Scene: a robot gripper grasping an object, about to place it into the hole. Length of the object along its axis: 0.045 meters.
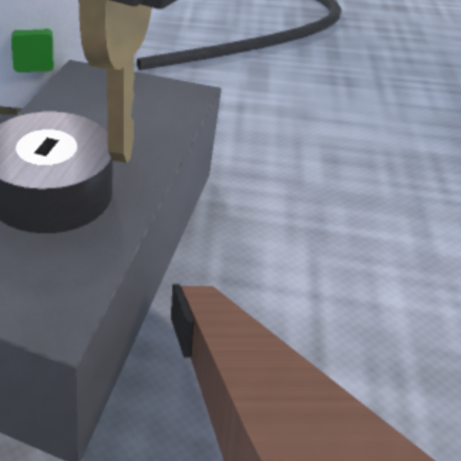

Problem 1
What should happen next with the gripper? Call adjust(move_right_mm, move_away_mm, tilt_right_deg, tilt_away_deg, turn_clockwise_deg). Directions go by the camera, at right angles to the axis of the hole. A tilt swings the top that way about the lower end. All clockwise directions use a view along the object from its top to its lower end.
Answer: adjust(-14.0, 16.1, 2, -6, 3)

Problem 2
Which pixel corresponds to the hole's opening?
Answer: (46, 146)

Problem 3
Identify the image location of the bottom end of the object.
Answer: (121, 159)

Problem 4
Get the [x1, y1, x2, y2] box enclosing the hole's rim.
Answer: [32, 136, 60, 157]

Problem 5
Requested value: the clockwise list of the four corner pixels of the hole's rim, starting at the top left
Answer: (46, 136), (60, 140), (46, 157), (32, 153)

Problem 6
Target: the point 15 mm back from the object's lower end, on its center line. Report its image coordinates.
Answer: (121, 79)

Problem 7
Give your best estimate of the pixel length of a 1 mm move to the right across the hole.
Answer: 4.9

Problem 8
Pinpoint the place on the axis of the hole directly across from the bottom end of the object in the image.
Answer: (44, 111)

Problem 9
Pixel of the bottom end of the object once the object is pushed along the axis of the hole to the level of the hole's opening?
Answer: (120, 196)
